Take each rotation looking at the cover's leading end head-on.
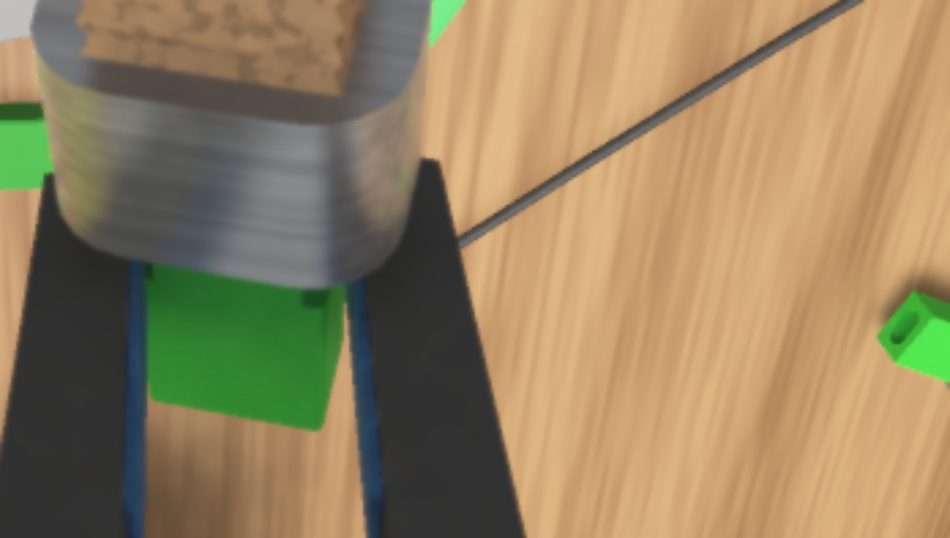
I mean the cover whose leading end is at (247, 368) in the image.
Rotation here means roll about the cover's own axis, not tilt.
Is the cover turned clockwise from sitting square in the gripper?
no
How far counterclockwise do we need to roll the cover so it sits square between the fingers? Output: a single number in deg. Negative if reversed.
-15
